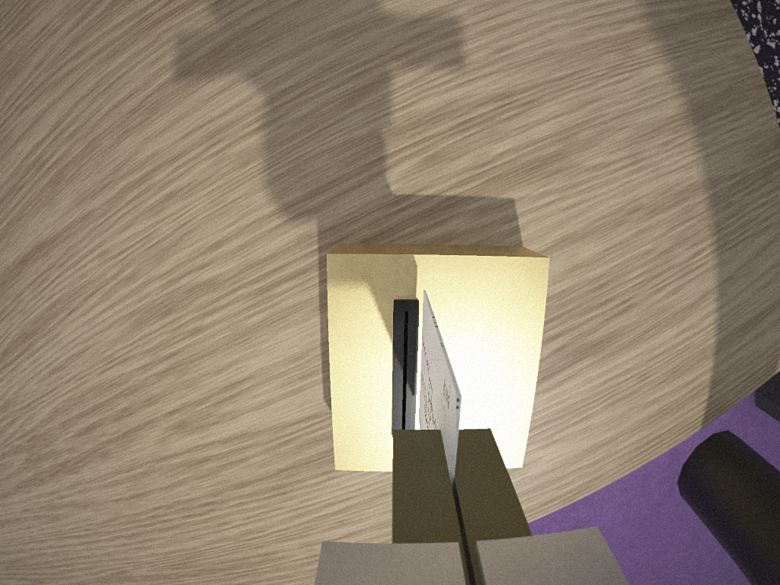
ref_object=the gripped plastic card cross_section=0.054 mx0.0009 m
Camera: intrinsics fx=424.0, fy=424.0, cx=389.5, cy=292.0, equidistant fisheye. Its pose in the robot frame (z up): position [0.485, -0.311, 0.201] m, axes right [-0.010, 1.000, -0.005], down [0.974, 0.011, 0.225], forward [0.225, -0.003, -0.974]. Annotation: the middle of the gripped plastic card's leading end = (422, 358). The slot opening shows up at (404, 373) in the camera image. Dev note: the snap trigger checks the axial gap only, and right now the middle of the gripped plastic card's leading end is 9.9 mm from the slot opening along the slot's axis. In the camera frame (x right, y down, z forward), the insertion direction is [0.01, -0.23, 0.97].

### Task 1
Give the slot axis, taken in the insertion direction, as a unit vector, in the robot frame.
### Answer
[0.00, 0.00, -1.00]

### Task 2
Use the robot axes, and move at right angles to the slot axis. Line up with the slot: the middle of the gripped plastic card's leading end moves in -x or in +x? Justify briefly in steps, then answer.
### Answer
Move right ≈ -7.7 mm, along [-0.14, 0.99, 0.00]
Move away from the camera ≈ 10.2 mm, along [0.99, 0.14, 0.00]
x: -7.7 × -0.14 + 10.2 × 0.99 = 11.2 mm
Final answer: +x

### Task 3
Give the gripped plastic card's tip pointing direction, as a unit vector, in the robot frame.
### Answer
[0.00, 0.00, -1.00]

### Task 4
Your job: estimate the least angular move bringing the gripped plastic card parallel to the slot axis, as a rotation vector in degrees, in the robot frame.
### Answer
[0, 0, 0]

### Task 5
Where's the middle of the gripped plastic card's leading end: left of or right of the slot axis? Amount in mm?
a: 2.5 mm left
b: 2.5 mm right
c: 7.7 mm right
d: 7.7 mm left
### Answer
c

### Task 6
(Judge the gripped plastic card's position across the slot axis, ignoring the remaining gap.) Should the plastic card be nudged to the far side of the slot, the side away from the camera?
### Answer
Yes

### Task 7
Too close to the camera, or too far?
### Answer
Too close.

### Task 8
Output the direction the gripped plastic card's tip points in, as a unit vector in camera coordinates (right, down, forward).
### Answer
[0.01, -0.23, 0.97]

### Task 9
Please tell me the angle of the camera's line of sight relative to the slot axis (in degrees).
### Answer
24°

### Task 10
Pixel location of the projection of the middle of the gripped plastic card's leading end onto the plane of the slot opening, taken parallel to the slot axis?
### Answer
(420, 349)

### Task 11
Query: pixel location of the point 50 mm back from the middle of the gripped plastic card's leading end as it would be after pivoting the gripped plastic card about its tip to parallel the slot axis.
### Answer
(433, 423)

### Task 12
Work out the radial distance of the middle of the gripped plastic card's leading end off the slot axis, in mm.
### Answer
12.8 mm
